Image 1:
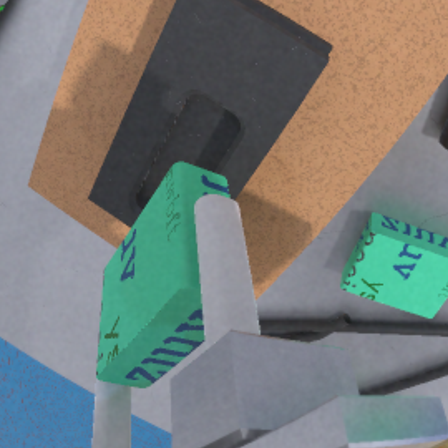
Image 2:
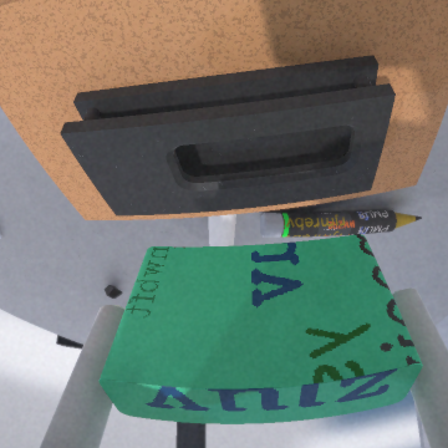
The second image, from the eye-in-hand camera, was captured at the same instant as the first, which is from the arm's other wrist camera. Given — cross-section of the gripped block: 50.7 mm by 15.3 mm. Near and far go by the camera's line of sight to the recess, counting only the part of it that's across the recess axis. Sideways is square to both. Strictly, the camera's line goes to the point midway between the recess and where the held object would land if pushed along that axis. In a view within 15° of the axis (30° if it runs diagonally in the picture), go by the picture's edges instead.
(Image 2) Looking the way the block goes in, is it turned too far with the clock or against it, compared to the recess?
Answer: With it
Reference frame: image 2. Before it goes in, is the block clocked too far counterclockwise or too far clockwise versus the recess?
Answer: clockwise
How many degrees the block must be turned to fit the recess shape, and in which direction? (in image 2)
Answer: 3° counterclockwise
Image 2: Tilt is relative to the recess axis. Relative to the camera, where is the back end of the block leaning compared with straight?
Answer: Toward the camera
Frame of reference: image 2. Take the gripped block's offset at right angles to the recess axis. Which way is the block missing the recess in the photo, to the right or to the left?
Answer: It's missing it to the left.
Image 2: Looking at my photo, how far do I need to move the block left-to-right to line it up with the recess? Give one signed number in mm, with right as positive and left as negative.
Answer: +5.0 mm
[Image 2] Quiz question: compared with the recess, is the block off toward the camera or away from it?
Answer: Toward it
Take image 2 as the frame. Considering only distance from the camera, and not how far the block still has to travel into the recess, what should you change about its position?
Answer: Move it farther from the camera
